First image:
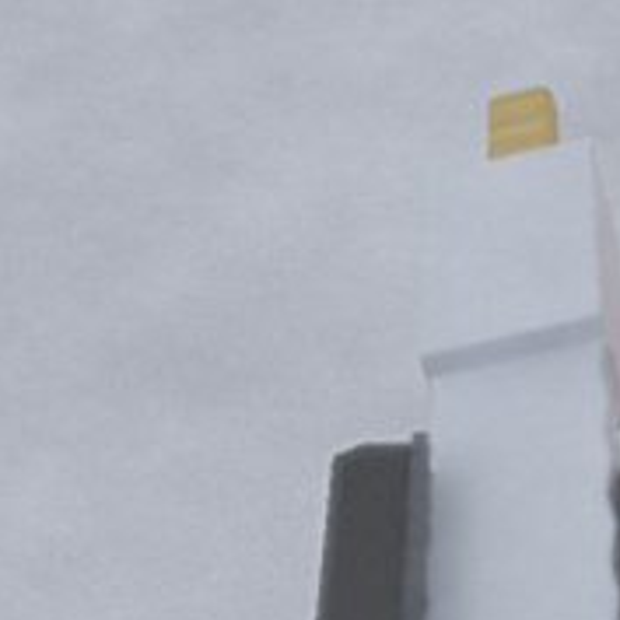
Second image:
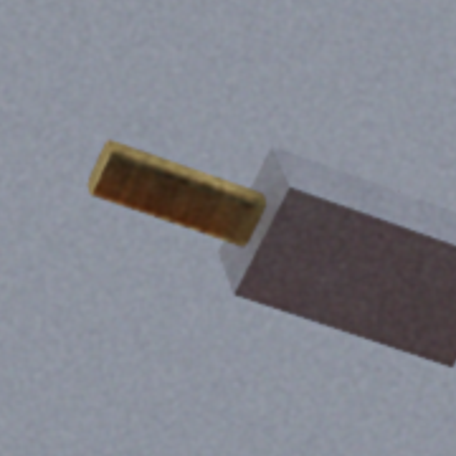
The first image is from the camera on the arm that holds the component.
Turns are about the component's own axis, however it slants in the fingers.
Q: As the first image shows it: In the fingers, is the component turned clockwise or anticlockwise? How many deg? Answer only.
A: anticlockwise, 13 degrees
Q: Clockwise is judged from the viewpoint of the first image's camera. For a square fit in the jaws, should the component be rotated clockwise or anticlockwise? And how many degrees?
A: clockwise, 13 degrees
